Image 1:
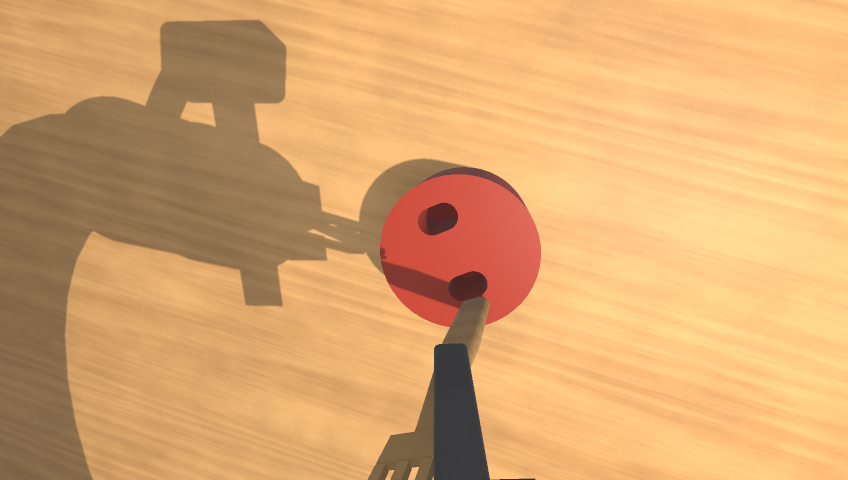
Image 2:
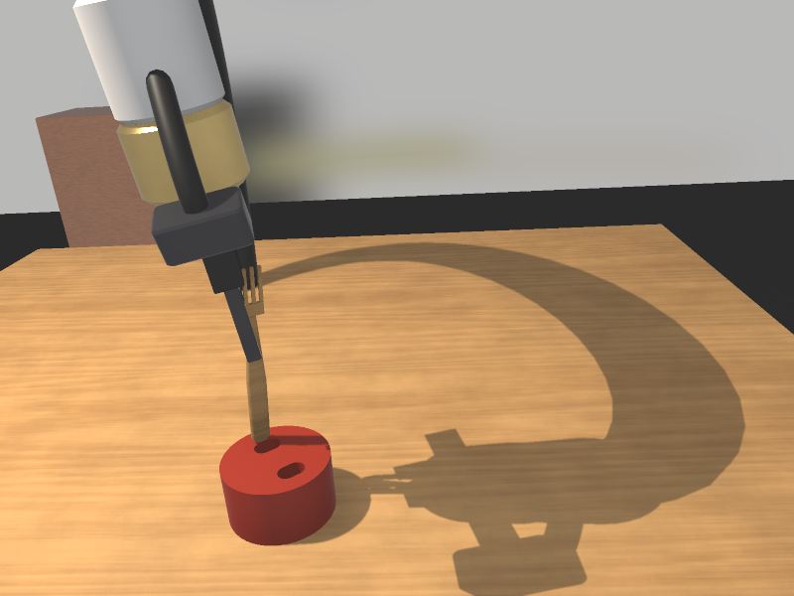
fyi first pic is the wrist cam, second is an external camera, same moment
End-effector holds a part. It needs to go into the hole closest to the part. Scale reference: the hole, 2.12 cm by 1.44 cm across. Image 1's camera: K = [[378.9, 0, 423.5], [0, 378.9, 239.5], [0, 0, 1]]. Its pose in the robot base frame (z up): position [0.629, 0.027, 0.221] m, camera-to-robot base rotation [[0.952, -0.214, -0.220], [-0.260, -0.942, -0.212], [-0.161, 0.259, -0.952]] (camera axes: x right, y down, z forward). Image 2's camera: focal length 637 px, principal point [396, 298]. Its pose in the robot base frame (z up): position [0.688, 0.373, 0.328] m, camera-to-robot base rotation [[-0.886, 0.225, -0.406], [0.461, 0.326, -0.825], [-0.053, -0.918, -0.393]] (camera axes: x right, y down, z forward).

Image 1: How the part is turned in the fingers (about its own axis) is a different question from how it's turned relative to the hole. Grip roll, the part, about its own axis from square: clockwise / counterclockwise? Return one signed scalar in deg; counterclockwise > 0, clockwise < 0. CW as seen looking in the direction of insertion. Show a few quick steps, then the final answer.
Across its leading end, its midline runs from [467, 305] to [484, 301]
Square in the fingers, that would run from [467, 303] to [484, 304]
So it's rolled about 15° counterclockwise
So: 15
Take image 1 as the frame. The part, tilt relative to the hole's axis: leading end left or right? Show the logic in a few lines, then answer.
Leading end at [475, 303]
50 mm back along its center line: [463, 336]
If it were straight, that would be at [472, 355]
The difference has a component of 10.2 px left
At about 2.51 px/mm, that's 10.2 / 2.51 = 4.1 mm
Its tail end leans asin(4.1 / 50) = 5° that way, so its leading end points right
So: right
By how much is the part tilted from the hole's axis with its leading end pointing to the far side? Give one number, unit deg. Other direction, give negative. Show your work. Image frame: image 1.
Leading end at [475, 303]
50 mm back along its center line: [463, 336]
If it were straight, that would be at [472, 355]
The difference has a component of 16.9 px to the near side
At about 2.21 px/mm, that's 16.9 / 2.21 = 7.6 mm
Its tail end leans asin(7.6 / 50) = 9° that way, so its leading end points to the far side
So: 9
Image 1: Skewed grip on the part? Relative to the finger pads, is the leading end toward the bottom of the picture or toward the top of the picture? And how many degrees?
down, 7°
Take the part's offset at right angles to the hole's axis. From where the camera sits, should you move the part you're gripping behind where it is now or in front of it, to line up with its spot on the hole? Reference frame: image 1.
In front
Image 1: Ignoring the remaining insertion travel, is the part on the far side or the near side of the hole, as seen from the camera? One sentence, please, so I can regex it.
It is on the far side.
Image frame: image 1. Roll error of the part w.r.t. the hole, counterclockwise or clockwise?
clockwise
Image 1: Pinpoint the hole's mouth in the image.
[467, 286]
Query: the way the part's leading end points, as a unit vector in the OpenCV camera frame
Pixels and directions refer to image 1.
[0.23, -0.10, 0.97]
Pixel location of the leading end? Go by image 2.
[261, 439]
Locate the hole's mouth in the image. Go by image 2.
[267, 445]
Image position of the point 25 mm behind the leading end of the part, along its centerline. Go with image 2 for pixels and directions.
[259, 415]
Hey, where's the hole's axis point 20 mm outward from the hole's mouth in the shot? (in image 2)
[264, 424]
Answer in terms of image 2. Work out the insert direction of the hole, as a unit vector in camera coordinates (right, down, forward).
[0.05, 0.92, 0.39]
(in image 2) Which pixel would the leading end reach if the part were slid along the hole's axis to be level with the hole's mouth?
[261, 439]
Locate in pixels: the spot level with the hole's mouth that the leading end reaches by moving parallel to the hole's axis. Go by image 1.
[475, 303]
